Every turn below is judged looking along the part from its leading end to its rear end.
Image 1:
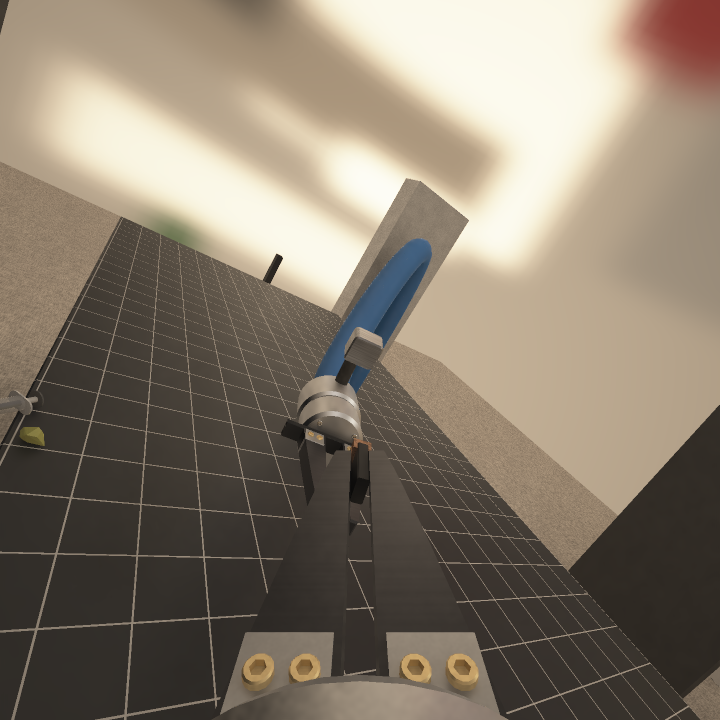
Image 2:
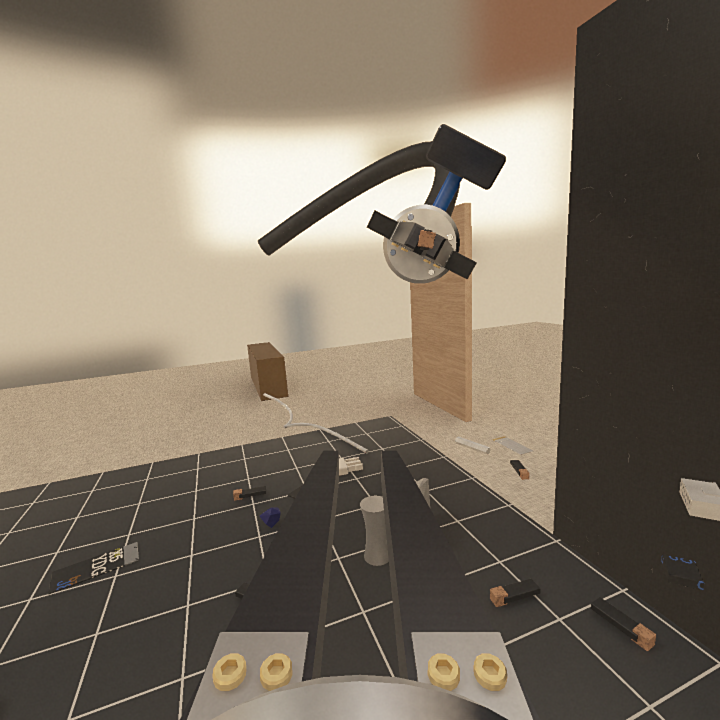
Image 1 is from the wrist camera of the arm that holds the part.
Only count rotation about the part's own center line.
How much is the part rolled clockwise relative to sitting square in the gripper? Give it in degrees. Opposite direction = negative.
-17

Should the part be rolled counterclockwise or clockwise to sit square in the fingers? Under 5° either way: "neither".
Clockwise

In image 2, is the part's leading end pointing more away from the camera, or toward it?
Toward
